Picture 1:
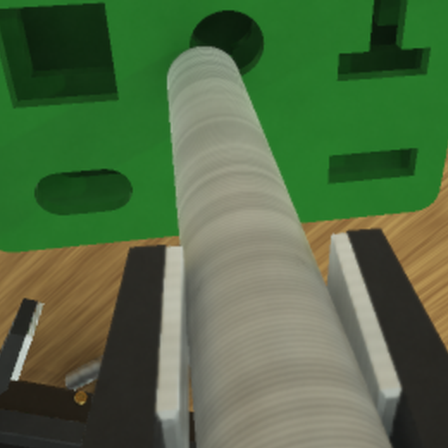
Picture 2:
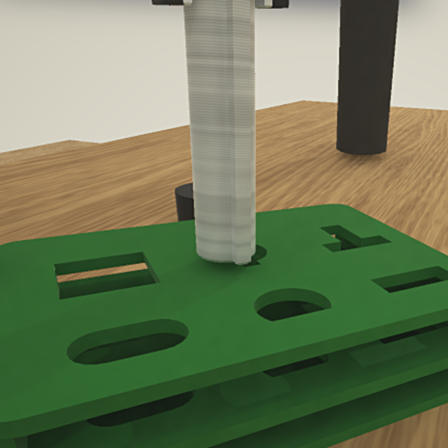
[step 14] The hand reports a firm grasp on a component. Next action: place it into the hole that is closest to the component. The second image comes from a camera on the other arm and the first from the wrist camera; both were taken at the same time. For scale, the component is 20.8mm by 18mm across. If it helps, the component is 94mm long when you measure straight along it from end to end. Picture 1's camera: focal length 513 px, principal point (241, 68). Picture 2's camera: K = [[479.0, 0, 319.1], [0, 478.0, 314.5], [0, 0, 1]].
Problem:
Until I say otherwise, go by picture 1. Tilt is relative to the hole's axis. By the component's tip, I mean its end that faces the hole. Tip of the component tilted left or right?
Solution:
Left

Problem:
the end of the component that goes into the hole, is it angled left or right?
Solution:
left

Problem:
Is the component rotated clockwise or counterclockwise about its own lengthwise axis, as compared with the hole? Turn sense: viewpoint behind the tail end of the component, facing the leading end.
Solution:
Counterclockwise

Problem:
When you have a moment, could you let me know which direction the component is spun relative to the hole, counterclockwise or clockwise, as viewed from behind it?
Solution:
Counterclockwise

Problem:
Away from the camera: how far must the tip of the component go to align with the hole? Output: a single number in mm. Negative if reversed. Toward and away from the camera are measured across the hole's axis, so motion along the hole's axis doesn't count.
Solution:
-6.4

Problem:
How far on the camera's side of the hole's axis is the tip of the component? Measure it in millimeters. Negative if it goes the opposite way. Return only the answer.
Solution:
-6.4

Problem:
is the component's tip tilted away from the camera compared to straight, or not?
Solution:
yes

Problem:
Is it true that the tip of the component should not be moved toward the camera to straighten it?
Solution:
No

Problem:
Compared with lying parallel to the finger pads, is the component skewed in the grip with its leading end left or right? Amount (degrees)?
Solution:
5 degrees left

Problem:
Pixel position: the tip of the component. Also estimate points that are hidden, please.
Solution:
(202, 78)

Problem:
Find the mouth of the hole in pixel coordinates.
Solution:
(227, 45)

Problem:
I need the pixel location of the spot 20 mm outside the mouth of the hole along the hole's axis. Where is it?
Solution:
(235, 82)

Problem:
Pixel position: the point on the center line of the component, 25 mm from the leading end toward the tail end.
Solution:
(214, 127)

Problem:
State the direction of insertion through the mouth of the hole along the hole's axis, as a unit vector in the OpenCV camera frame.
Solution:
[-0.12, -0.43, 0.89]

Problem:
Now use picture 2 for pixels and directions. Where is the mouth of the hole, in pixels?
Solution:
(238, 252)

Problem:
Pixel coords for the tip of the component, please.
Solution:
(226, 254)

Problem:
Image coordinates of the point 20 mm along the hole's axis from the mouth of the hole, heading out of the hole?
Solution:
(235, 192)

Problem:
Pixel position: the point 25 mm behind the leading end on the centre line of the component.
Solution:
(224, 172)

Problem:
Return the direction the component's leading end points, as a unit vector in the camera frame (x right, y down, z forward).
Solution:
[-0.06, 0.90, 0.43]

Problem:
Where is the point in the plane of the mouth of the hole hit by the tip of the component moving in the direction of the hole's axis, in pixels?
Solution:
(226, 263)

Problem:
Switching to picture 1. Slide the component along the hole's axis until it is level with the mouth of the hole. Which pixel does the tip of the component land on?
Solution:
(202, 73)

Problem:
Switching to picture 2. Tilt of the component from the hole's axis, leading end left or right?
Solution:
Left

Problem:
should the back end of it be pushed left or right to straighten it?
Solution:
left
